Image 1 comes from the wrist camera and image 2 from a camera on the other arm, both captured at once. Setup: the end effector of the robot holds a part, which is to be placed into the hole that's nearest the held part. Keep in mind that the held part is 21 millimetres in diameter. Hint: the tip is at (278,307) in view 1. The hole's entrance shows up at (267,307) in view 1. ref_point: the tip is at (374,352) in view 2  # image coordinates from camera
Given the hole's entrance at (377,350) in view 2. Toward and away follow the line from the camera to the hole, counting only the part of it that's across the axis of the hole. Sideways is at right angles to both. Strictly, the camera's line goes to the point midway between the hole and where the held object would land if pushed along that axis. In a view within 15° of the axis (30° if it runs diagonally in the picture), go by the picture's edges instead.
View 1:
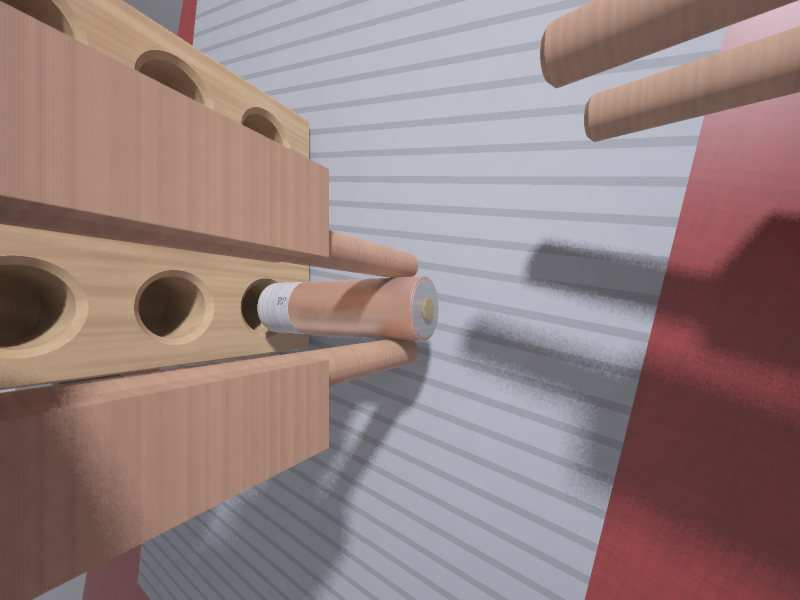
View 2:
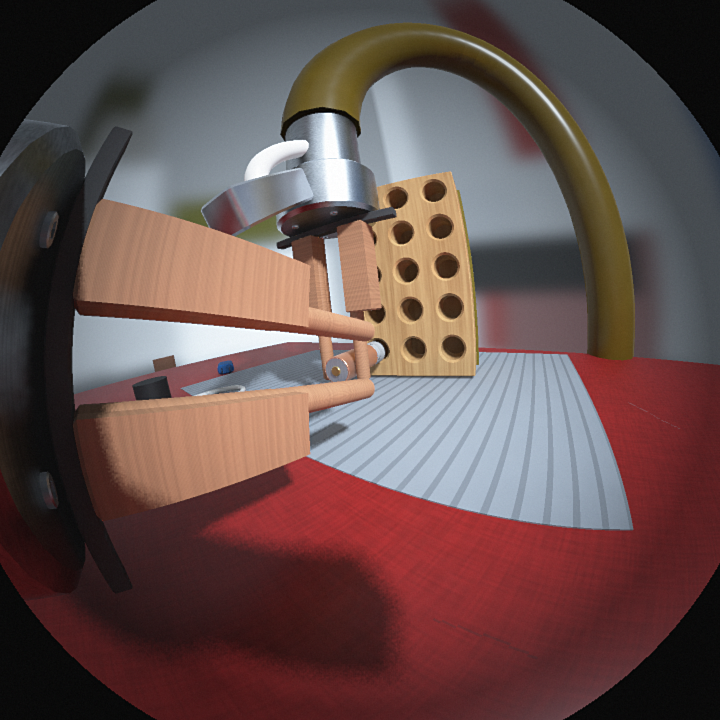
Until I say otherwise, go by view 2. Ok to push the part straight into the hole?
Yes. It's lined up and straight, so slide it straight in.
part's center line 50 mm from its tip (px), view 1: (375,308)
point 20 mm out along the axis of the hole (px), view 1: (300,307)
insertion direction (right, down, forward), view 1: [-0.86, 0.00, 0.51]
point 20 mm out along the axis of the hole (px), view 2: (369,354)
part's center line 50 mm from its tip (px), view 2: (349,364)
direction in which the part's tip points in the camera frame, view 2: [0.45, -0.22, 0.87]
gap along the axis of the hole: 7 mm
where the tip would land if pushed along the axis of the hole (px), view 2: (377,350)
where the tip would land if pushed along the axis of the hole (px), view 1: (267,307)
